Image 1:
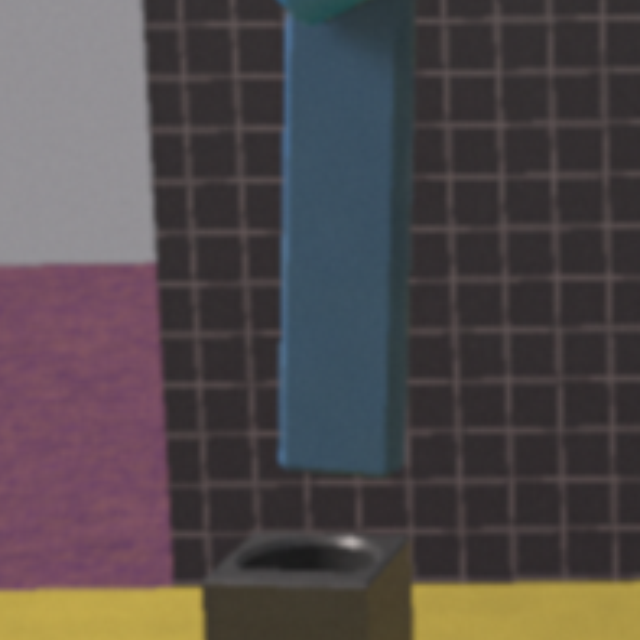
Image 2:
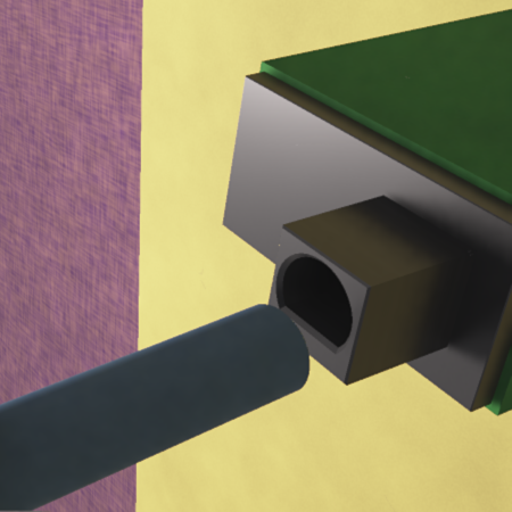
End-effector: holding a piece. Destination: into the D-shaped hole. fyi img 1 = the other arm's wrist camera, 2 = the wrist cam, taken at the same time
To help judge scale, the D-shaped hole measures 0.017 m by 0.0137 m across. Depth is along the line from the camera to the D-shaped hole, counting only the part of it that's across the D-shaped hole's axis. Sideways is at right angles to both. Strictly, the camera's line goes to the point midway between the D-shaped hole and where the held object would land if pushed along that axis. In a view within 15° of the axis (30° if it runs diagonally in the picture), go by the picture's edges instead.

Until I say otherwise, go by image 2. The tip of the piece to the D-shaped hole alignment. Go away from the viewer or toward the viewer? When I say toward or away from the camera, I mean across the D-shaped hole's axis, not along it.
away

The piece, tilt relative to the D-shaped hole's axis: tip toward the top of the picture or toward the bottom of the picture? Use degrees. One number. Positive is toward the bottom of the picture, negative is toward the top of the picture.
-3

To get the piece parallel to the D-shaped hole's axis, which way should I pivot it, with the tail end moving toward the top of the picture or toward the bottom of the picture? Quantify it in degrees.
3° up

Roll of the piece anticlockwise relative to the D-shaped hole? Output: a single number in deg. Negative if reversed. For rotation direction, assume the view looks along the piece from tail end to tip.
1

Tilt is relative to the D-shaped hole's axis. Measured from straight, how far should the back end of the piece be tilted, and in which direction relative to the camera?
2°, away from the camera

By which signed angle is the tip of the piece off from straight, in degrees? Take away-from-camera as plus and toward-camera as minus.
+2°
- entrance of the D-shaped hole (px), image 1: (308, 557)
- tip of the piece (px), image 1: (342, 466)
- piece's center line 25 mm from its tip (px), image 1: (346, 270)
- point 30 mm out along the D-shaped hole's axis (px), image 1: (298, 325)
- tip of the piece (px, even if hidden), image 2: (277, 346)
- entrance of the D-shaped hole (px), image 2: (312, 304)
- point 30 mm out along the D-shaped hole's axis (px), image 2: (174, 351)
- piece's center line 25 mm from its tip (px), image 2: (162, 395)
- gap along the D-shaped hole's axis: 12.4 mm
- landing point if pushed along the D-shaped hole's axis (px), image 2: (333, 327)
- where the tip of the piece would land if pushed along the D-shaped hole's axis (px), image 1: (346, 561)
